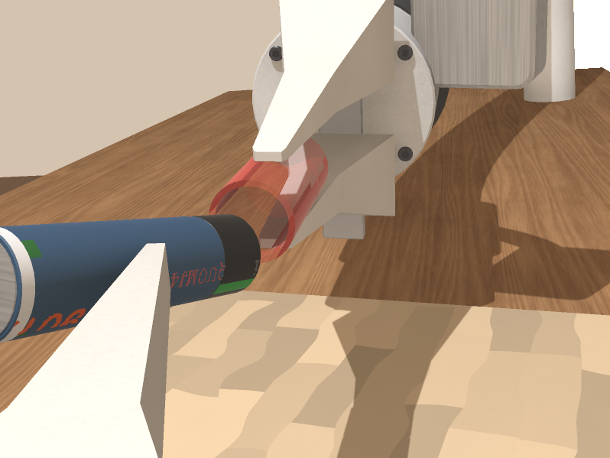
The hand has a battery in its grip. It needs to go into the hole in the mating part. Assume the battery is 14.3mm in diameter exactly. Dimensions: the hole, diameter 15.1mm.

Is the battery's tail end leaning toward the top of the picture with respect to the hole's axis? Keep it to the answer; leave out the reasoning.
yes

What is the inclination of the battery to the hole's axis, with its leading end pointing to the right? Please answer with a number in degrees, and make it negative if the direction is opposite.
19.6

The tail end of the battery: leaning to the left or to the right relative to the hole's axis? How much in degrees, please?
19.6 degrees left

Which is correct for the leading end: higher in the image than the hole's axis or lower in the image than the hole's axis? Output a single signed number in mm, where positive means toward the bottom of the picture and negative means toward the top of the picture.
1

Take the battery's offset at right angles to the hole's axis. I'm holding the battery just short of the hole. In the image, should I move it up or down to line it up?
up

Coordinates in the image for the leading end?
(229, 253)

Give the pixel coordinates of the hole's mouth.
(251, 222)

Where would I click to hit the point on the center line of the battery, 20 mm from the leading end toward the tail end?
(152, 263)

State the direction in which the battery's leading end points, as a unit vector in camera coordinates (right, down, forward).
[0.48, 0.00, 0.88]

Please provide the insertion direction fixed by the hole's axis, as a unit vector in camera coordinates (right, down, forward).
[0.16, -0.31, 0.94]

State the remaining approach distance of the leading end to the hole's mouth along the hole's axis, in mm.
13 mm

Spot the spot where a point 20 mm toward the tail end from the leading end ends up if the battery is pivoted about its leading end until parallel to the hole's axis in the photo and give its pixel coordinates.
(190, 305)

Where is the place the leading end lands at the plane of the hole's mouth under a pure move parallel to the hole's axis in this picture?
(249, 226)

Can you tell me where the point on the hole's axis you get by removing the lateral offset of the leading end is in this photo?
(231, 249)
